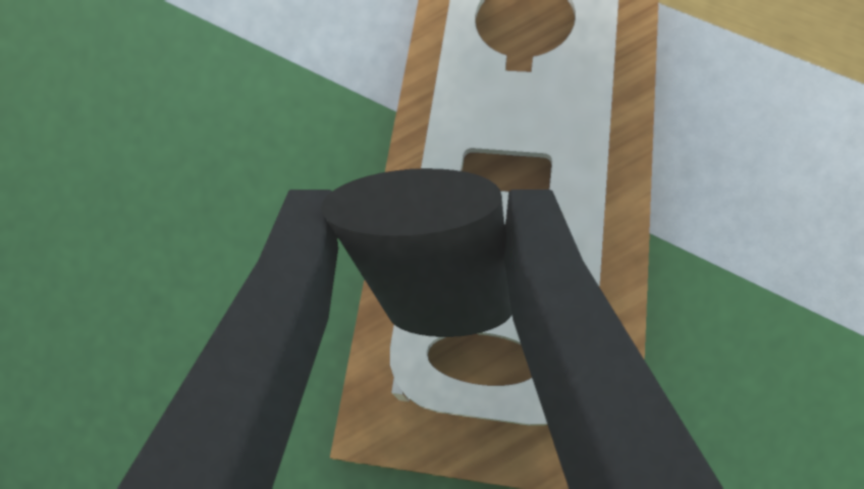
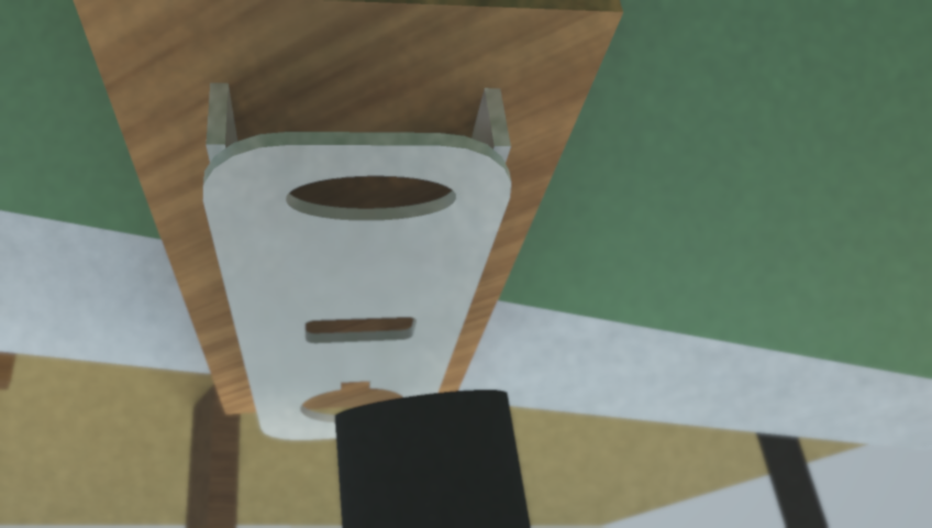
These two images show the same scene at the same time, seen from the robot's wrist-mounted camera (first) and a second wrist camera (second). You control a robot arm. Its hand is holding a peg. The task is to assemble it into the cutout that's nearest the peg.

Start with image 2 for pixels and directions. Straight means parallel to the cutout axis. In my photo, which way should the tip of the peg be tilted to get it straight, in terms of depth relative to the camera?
Away from the camera
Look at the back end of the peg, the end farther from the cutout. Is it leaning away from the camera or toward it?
Away
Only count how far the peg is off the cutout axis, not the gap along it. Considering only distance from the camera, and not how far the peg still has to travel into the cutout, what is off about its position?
It is too far from the camera
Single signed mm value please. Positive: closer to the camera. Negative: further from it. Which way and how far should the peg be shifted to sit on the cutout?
1.9
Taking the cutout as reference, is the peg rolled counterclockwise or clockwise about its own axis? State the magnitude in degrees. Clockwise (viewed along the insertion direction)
counterclockwise, 8.7°
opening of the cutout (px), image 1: (482, 358)
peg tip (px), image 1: (450, 312)
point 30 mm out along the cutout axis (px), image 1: (476, 331)
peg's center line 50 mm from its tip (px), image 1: (414, 213)
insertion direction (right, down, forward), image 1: [0.13, 0.37, 0.92]
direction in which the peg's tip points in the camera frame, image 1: [0.15, 0.41, 0.90]
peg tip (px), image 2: (421, 404)
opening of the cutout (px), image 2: (372, 199)
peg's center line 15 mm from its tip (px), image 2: (433, 500)
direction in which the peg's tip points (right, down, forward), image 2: [-0.14, -0.88, 0.45]
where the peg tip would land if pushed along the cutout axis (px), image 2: (403, 202)
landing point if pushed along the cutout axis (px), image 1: (462, 351)
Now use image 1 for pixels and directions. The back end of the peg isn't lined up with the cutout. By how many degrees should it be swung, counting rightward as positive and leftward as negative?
+1.6°
